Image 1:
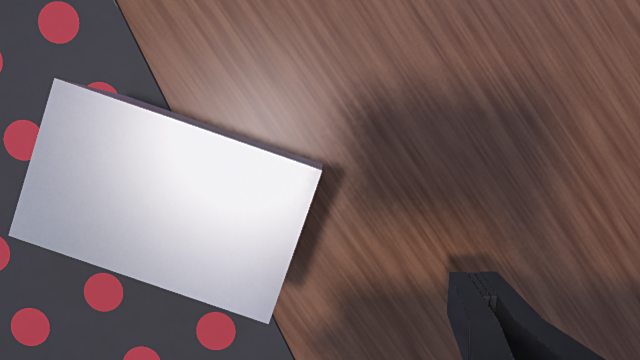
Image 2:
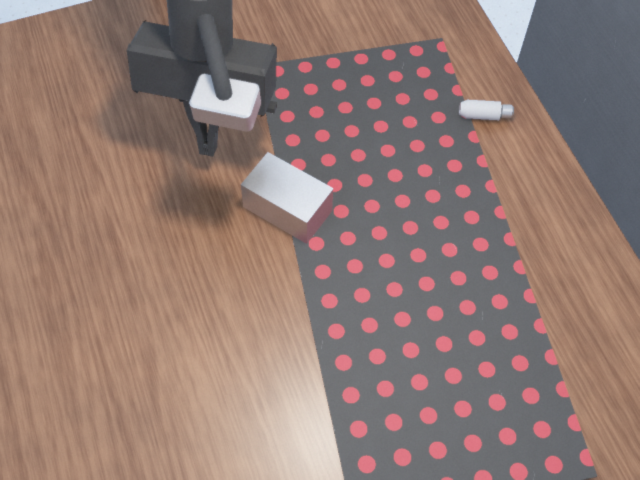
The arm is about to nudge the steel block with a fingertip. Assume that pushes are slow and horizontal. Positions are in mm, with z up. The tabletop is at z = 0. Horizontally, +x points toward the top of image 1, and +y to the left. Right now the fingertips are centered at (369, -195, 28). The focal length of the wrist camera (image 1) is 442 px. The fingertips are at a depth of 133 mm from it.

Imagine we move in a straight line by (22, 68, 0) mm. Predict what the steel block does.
It slides along with almost no turn.
